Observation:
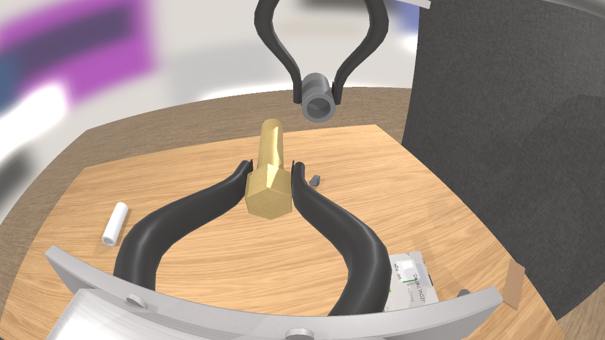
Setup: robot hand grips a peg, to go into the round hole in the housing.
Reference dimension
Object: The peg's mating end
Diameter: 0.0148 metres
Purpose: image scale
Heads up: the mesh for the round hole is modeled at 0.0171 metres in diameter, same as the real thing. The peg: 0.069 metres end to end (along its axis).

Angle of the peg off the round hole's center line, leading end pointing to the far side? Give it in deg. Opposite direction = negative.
+1

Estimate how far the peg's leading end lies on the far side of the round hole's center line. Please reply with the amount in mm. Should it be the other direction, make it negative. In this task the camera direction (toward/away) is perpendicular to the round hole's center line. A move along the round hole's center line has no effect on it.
+12

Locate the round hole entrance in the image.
(318, 108)

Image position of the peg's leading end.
(272, 127)

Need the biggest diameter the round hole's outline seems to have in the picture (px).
24 px

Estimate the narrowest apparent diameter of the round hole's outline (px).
21 px

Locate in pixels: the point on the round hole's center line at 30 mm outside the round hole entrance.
(322, 132)

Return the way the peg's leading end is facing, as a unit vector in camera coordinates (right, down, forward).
[-0.08, -0.68, 0.73]

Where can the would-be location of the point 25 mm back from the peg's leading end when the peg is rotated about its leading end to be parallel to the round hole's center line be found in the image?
(268, 149)
